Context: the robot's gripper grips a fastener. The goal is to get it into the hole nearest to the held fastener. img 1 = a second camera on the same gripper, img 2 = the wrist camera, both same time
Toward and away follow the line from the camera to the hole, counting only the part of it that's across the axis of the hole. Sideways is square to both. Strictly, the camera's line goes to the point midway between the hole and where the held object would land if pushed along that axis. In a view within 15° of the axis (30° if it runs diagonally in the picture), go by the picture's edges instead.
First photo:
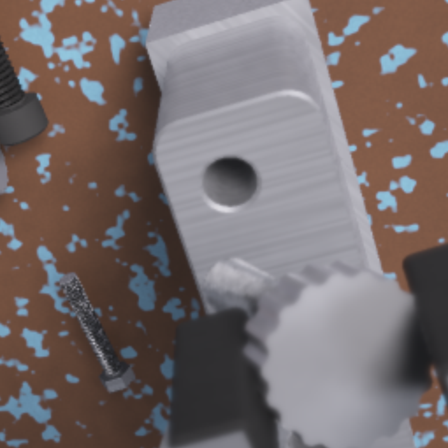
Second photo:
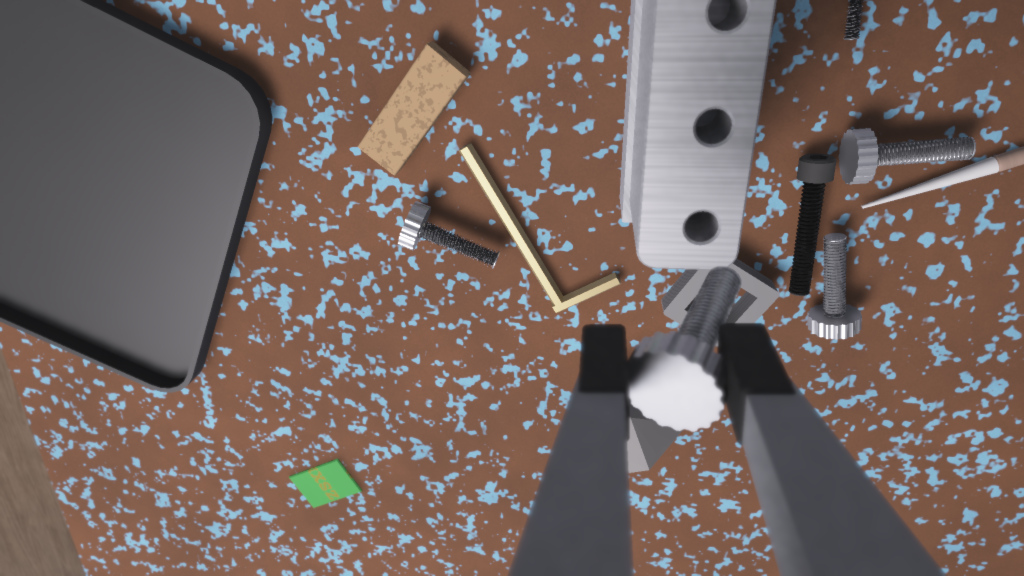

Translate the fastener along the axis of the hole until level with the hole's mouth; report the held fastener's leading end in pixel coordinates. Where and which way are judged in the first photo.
[229, 184]
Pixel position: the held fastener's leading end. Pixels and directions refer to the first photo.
[229, 285]
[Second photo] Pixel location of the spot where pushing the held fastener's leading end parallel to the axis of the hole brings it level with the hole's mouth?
[702, 227]
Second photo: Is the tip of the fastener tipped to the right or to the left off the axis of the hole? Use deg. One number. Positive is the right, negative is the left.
+24.8
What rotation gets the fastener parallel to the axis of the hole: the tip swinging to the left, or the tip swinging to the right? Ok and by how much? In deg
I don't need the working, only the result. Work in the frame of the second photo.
Left, 24.8°
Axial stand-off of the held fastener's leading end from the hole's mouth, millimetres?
34.6 mm
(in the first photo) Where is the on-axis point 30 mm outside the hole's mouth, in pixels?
[229, 269]
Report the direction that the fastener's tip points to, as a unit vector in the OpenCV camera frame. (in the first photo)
[-0.17, -0.14, 0.98]
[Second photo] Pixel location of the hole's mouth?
[701, 227]
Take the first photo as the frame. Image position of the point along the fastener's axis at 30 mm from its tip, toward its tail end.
[315, 340]
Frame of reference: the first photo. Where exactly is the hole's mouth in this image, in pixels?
[229, 183]
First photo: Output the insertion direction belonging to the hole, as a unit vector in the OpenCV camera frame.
[0.14, -0.43, 0.89]
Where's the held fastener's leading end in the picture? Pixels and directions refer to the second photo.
[724, 280]
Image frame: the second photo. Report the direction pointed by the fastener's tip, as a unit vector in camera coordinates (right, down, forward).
[0.49, -0.54, 0.69]
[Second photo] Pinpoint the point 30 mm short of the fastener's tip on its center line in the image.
[685, 361]
